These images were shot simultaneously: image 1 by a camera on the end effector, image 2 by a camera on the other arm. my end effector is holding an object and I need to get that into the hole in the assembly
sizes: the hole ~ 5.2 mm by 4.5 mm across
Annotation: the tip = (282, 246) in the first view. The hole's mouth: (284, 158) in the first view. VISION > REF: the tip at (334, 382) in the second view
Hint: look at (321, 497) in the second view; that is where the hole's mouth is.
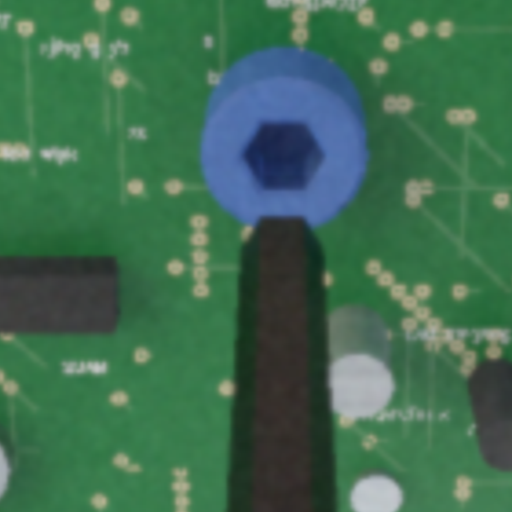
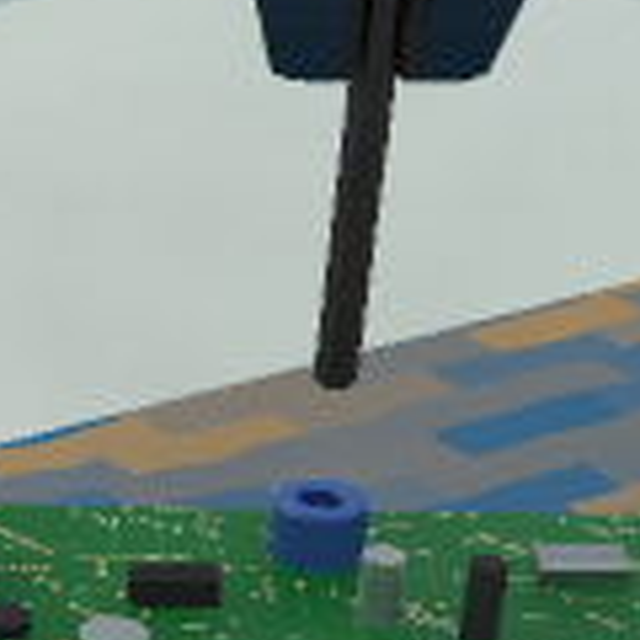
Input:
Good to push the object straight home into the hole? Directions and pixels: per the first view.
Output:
Yes. It's lined up and straight, so push it straight in.
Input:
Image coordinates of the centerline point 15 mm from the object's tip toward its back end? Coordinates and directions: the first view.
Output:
(282, 379)
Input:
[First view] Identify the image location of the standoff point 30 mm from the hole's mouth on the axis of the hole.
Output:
(278, 397)
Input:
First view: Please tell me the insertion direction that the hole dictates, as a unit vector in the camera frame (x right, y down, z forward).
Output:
[0.01, -0.39, 0.92]
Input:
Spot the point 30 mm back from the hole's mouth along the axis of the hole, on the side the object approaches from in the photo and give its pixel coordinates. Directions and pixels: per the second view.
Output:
(352, 226)
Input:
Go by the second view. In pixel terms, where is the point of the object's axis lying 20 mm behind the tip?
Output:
(357, 196)
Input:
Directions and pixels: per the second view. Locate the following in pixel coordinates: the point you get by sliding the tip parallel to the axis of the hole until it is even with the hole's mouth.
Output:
(321, 497)
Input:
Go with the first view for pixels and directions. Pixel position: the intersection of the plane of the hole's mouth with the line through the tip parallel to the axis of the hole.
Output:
(284, 158)
